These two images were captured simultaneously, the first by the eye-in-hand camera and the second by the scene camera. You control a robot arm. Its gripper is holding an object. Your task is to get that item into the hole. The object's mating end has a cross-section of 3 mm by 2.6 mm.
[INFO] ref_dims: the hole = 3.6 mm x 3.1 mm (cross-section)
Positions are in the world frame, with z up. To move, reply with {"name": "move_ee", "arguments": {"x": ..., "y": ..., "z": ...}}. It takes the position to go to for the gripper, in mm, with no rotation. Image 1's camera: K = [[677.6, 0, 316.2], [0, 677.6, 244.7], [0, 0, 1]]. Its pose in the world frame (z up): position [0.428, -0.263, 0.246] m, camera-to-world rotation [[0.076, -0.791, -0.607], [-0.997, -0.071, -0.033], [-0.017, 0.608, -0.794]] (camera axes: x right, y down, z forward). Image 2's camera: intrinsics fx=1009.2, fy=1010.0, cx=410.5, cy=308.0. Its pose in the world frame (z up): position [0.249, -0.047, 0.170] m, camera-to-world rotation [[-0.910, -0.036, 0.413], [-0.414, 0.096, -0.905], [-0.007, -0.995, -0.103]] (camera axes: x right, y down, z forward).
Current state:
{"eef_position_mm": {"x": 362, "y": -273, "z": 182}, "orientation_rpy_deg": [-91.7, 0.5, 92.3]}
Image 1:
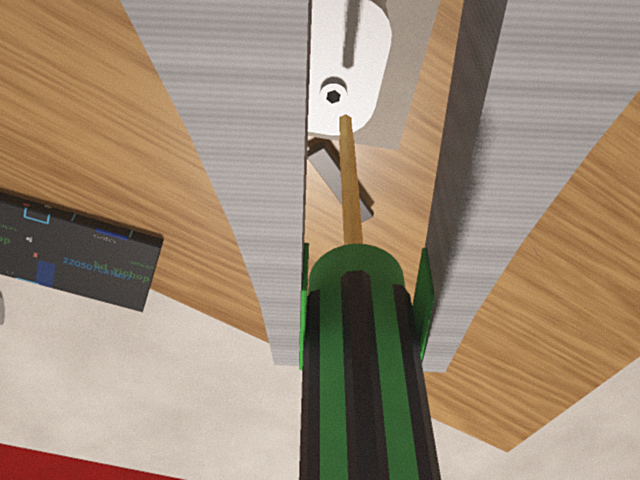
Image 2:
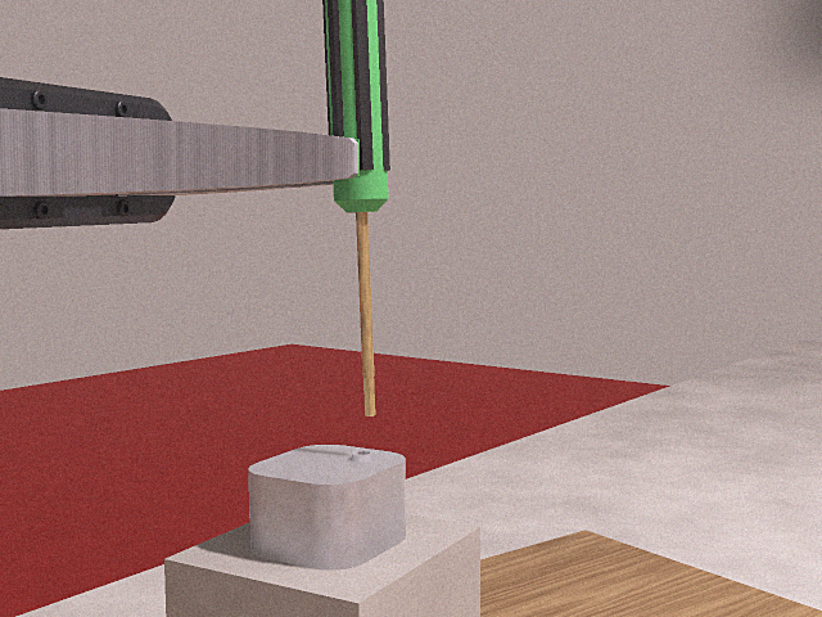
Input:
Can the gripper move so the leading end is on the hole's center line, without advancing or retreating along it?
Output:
{"name": "move_ee", "arguments": {"x": 363, "y": -270, "z": 182}}
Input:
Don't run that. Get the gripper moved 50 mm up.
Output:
{"name": "move_ee", "arguments": {"x": 362, "y": -273, "z": 232}}
